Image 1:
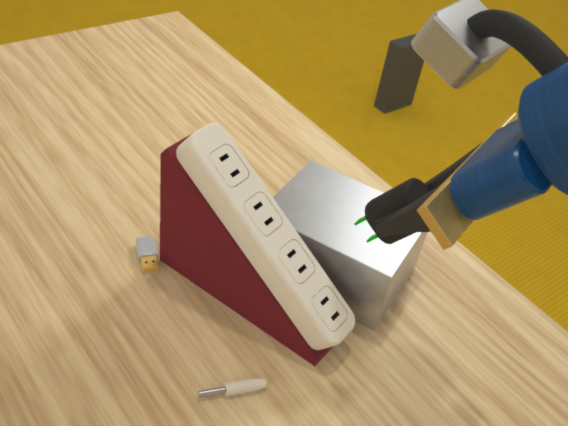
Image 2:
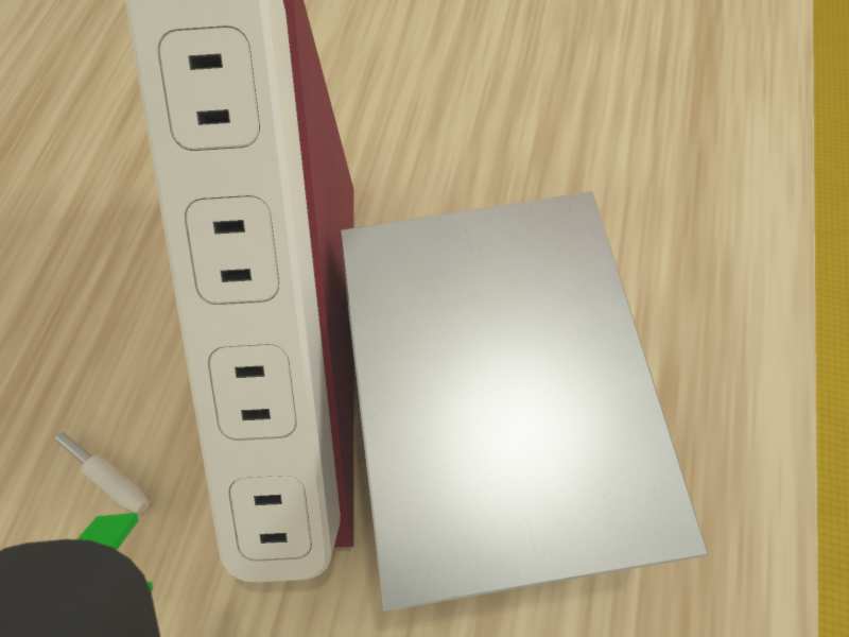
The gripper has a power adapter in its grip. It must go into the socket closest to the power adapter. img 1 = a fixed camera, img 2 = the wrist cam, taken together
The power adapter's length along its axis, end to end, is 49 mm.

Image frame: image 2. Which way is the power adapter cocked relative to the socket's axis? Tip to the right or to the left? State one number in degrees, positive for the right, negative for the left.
-4

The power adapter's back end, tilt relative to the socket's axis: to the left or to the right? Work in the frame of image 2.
right

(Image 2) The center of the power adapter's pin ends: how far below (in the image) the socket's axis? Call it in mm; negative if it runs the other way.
0.4
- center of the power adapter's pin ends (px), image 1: (362, 231)
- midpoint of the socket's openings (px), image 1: (296, 261)
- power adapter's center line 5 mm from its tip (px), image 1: (368, 228)
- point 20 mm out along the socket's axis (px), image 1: (314, 252)
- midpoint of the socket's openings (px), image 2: (252, 393)
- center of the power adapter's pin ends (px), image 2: (126, 551)
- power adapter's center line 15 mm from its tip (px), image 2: (77, 621)
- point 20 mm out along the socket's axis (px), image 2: (228, 423)
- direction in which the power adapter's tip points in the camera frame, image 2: [-0.06, -0.24, 0.97]
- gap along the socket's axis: 67.9 mm
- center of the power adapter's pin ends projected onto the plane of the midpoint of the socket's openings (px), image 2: (252, 394)
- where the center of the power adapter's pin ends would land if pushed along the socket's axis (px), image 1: (297, 261)

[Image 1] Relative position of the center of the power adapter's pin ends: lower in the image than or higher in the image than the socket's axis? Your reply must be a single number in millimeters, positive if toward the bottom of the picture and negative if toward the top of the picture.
0.5

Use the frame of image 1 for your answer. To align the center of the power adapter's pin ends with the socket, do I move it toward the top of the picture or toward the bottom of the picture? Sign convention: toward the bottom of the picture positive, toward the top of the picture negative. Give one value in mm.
-0.5
